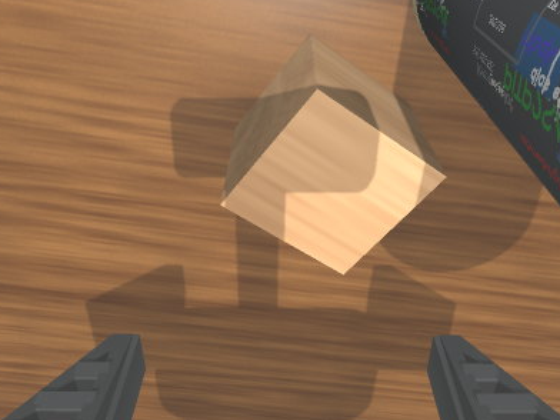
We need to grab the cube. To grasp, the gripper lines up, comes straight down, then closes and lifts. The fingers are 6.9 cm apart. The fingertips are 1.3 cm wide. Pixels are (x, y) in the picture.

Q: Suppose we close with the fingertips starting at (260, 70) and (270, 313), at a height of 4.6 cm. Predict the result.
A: The fingers miss it, and close on air.
